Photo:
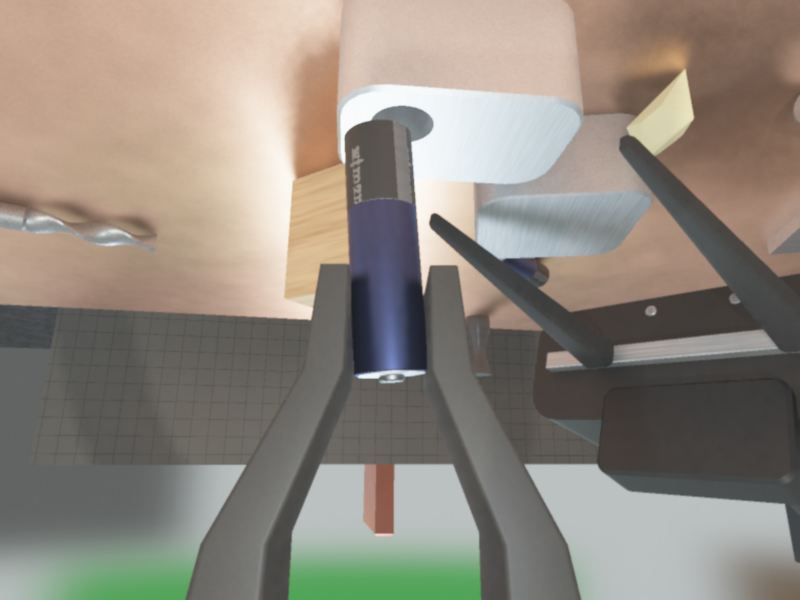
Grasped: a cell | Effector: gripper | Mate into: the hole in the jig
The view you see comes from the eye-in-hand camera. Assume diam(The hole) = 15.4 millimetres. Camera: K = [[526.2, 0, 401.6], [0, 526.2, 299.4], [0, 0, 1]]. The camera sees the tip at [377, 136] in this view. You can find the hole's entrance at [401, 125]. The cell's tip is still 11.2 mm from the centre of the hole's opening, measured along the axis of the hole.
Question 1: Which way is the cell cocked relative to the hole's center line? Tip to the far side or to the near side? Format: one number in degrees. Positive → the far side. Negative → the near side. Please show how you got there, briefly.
Tip at [377, 136]
50 mm back along its center line: [391, 374]
If it were straight, that would be at [372, 373]
The difference has a component of 1.8 px to the far side
At about 0.71 px/mm, that's 1.8 / 0.71 = 2.5 mm
Its rear end leans asin(2.5 / 50) = 3° that way, so its tip points to the near side
Answer: -3

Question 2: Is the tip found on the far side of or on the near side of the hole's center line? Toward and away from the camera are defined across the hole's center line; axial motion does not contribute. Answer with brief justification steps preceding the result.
Tip at [377, 136], hole at [401, 125]
Gap along the axis ≈ 11.2 mm
Pushed straight in, it lands at [378, 91]
Its miss has a component of 33.6 px to the near side
Scale that way ≈ 2.71 px/mm
Offset = 33.6 / 2.71 = 12.4 mm
Answer: near side
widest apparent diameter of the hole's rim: 64 px
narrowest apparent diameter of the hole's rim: 38 px
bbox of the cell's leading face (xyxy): [343, 117, 411, 153]
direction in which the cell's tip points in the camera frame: [-0.06, -0.97, 0.22]
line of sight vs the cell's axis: 60 deg
